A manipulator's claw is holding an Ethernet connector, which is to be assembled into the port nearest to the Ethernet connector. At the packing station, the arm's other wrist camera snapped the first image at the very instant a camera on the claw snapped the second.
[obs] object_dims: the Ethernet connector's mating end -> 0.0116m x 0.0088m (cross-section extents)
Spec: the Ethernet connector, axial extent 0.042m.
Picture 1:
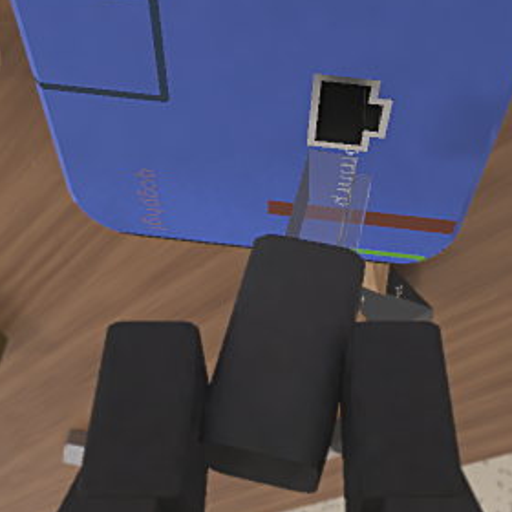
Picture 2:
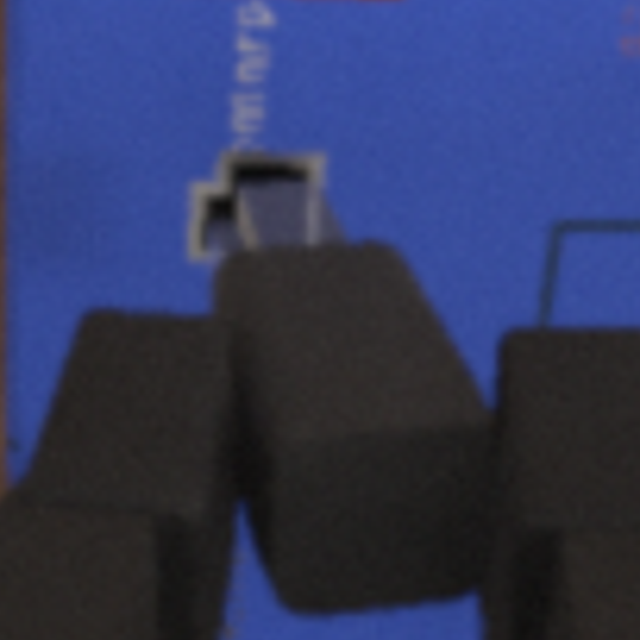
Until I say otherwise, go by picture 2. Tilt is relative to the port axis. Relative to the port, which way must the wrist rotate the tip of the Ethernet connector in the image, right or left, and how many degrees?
Right, 7 degrees
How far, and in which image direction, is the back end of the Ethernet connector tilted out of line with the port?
7° to the right
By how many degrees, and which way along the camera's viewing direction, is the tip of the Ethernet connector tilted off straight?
4° away from the camera
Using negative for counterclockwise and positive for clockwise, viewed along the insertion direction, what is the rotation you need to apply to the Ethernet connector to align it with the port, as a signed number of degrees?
+3°
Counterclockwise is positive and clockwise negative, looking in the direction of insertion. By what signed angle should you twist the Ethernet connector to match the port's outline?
-3°
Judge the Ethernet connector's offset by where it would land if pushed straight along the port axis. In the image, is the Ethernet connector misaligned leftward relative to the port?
No
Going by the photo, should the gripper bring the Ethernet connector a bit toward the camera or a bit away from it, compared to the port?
A bit away from the camera, 2.8 mm.
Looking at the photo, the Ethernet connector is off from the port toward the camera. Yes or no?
Yes
